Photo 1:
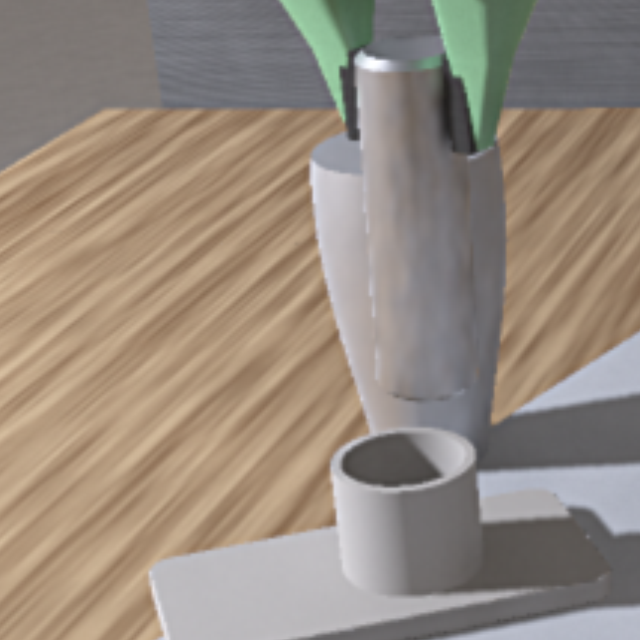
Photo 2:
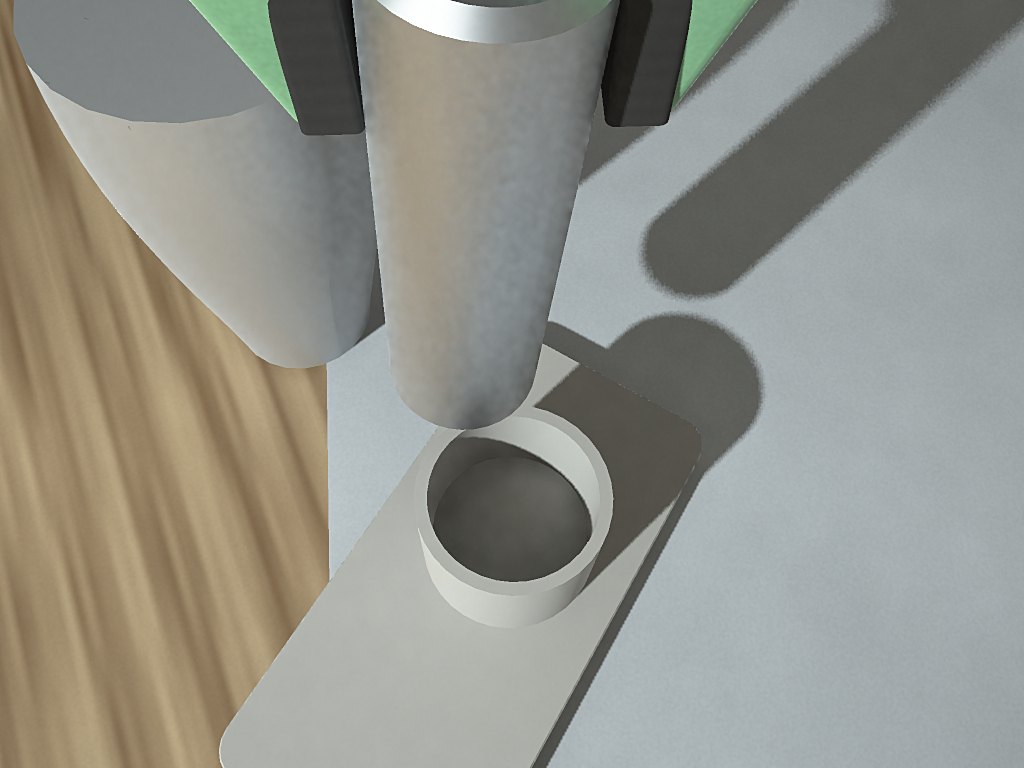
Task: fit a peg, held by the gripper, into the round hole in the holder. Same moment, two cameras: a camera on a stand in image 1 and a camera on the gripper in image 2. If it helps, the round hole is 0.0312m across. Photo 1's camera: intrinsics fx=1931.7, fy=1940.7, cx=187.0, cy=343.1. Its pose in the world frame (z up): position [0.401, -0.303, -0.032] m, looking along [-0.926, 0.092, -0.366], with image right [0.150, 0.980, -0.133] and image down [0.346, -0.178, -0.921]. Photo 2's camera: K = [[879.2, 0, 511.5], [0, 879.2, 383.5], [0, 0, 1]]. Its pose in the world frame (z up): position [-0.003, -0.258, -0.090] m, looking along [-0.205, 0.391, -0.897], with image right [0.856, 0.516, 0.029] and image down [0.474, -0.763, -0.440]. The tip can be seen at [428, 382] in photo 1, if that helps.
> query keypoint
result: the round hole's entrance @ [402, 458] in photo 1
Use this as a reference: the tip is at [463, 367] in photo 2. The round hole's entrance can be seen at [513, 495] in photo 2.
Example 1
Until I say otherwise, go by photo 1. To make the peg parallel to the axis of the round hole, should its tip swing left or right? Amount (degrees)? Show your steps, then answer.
Tip at [428, 382]
50 mm back along its center line: [417, 198]
If it were straight, that would be at [410, 196]
The difference has a component of 6.5 px right
At about 4.1 px/mm, that's 6.5 / 4.1 = 1.6 mm
Its top leans asin(1.6 / 50) = 2° that way, so its tip points left
Answer: 2° right
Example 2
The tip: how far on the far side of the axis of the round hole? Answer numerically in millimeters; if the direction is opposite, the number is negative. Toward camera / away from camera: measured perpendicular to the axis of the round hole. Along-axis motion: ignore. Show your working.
Photo 1: tip at [428, 382], round hole at [402, 458]
Photo 2: tip at [463, 367], round hole at [513, 495]
Let g be the gap along the axis, d the offset away from photo 1's camera, and s the offset to the right in photo 1
s ≈ 8.2 mm
In photo 1 it looks 18.5 mm out along the axis: 0.9 g + 0.43 d = 18.5
In photo 2 it looks -11.1 mm across the axis (right is positive): -0.78 d + 0.62 s = -11.1
Solving: g = 10.6 mm, d = 20.7 mm
Answer: 20.7
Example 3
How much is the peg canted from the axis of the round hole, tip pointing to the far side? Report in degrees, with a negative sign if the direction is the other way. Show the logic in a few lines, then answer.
If it were straight, the peg would be seen about 67° from end-on
It's seen about 64° from end-on
Its top leans 67 - 64 = 3° to the near side, so its tip points to the far side
Answer: 3
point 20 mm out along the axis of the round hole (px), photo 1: [395, 384]
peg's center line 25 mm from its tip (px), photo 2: [467, 293]
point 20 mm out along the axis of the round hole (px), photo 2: [517, 454]
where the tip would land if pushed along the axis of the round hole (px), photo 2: [464, 393]
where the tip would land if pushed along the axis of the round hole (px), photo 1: [431, 420]
